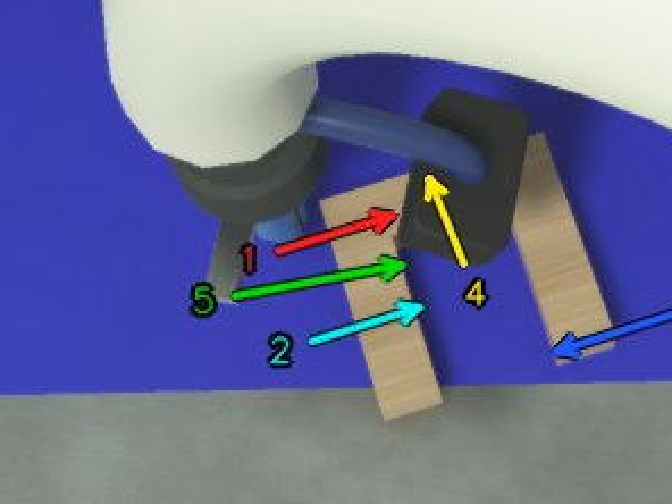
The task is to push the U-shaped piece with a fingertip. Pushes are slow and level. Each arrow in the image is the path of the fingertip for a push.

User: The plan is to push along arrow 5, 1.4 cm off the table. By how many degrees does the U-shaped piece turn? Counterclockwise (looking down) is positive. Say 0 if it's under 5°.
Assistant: 0
